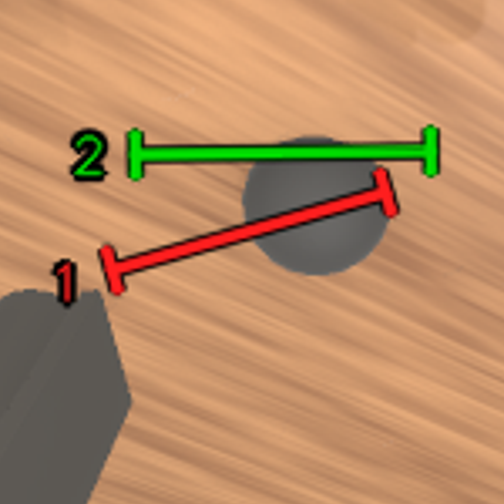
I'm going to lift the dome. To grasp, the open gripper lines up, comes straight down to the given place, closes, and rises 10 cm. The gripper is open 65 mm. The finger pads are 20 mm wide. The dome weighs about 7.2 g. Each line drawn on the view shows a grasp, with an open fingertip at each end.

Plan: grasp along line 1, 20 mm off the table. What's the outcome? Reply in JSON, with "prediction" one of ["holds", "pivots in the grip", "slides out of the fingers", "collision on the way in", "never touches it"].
{"prediction": "never touches it"}
